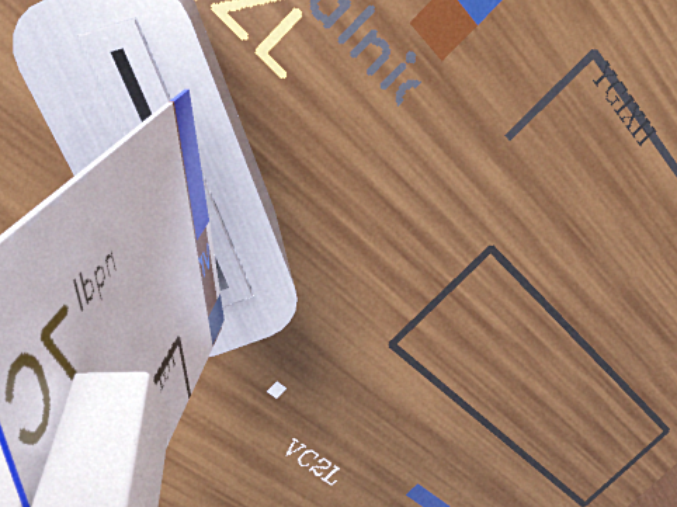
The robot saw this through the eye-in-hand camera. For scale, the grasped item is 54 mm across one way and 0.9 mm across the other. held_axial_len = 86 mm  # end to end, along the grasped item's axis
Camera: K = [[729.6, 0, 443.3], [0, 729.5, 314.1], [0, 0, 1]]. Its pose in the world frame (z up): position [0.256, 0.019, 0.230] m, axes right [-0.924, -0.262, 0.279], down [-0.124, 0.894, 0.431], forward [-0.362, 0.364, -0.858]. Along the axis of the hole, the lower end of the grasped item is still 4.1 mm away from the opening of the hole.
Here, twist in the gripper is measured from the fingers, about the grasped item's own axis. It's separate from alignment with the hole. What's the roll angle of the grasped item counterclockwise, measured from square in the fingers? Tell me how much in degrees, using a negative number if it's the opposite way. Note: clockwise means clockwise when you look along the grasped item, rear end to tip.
-1
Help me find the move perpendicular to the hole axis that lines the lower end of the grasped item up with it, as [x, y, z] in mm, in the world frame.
[7.4, -5.3, 0.0]
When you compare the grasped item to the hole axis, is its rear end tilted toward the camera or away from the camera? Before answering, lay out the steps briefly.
Tip at (206,214)
50 mm back along its center line: (127,331)
If it were straight, that would be at (206,312)
The difference has a component of 28.0 px away from the camera
At about 5.62 px/mm, that's 28.0 / 5.62 = 5.0 mm
Its rear end leans asin(5.0 / 50) = 6° that way, so its tip points toward the camera
Final answer: Away
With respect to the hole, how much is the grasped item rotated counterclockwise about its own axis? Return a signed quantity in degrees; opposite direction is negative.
-15
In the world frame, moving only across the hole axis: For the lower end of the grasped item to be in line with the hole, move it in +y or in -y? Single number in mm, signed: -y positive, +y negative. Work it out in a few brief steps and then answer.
Move right ≈ -7.0 mm, along [-1.00, -0.07, 0.00]
Move away from the camera ≈ -5.8 mm, along [-0.07, 1.00, 0.00]
y: -7.0 × -0.07 + -5.8 × 1.0 = -5.3 mm
Final answer: +5.3
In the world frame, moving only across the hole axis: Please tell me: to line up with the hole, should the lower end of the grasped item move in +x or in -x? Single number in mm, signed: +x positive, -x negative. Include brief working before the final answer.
Move right ≈ -7.0 mm, along [-1.00, -0.07, 0.00]
Move away from the camera ≈ -5.8 mm, along [-0.07, 1.00, 0.00]
x: -7.0 × -1.0 + -5.8 × -0.07 = 7.4 mm
Final answer: +7.4
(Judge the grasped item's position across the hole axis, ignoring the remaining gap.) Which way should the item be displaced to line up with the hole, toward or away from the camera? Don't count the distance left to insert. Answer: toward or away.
toward
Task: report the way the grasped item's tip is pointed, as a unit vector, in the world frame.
[-0.23, -0.12, -0.97]
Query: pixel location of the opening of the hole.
(174,180)
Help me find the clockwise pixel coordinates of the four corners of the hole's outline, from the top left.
(109,51), (123,47), (229,287), (218,291)
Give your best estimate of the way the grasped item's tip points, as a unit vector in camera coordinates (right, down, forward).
[-0.03, -0.49, 0.87]
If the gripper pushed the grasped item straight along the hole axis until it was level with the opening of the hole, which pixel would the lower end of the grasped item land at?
(206,209)
